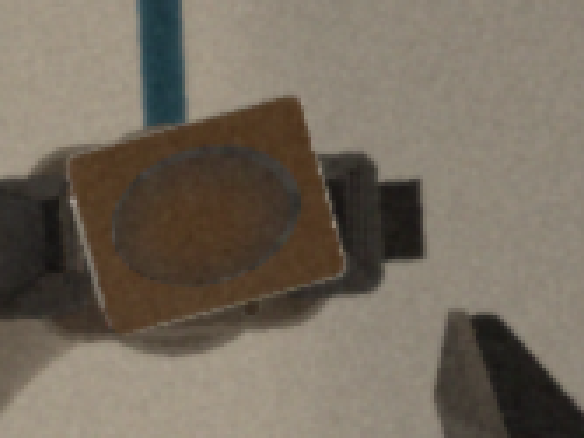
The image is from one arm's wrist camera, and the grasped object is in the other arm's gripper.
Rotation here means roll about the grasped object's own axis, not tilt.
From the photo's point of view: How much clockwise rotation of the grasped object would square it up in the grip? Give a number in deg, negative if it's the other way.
11
